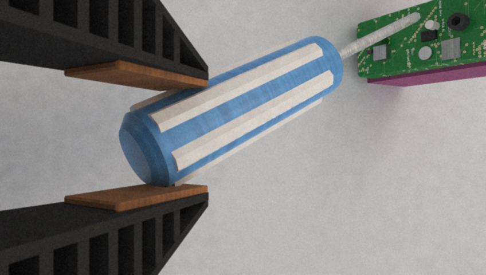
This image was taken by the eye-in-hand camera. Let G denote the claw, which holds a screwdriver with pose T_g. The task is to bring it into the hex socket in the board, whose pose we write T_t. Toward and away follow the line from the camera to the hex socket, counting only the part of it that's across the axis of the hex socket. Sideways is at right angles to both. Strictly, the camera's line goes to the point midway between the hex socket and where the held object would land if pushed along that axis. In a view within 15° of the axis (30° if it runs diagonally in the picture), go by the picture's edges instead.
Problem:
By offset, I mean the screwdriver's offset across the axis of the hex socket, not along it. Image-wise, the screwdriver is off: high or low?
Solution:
Low

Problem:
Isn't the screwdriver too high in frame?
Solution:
No

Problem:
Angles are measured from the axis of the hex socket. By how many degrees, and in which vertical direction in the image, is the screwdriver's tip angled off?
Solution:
20° up

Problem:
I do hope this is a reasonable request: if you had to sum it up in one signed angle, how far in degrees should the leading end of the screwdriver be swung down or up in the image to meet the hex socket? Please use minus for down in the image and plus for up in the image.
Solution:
-20°

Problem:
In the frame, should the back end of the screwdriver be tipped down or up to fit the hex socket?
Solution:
up

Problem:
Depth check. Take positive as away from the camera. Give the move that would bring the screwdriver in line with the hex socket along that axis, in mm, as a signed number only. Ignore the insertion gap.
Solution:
-2.0

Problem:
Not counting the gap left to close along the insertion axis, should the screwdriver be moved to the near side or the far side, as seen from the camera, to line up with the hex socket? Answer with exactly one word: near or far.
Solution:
near

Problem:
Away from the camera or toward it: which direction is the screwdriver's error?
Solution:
Away from the camera.
